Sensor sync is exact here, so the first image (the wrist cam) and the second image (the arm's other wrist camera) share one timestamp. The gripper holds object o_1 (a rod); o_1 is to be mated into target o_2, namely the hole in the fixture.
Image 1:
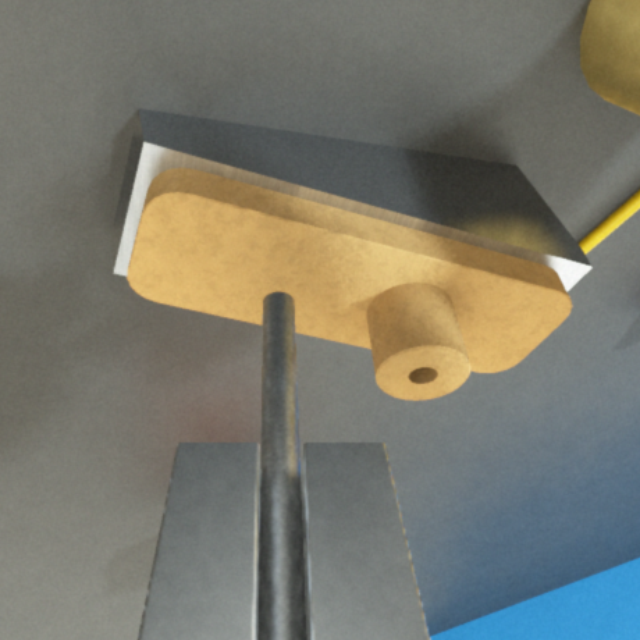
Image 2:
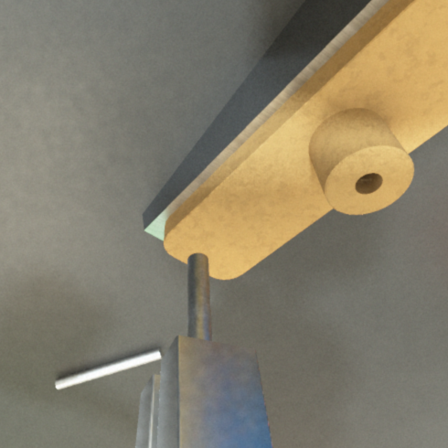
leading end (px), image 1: (278, 302)
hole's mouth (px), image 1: (423, 375)
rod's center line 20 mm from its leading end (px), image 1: (279, 411)
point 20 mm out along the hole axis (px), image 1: (443, 469)
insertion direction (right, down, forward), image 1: [0.00, -0.70, 0.71]
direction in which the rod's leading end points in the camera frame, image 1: [0.00, -0.70, 0.71]
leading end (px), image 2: (198, 259)
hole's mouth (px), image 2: (368, 183)
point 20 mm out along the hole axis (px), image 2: (403, 249)
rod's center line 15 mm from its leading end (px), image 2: (199, 311)
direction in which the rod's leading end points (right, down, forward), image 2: [0.00, -0.70, 0.71]
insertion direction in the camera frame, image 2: [0.00, -0.70, 0.72]
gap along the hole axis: 6.3 mm
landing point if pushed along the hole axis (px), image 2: (197, 241)
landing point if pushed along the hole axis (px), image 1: (278, 274)

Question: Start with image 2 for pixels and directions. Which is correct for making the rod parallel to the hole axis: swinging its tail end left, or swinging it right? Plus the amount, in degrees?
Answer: 0°

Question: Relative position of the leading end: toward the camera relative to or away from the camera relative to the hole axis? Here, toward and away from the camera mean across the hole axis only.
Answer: away

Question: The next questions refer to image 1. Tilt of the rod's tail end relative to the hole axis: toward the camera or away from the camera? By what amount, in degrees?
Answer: 0°
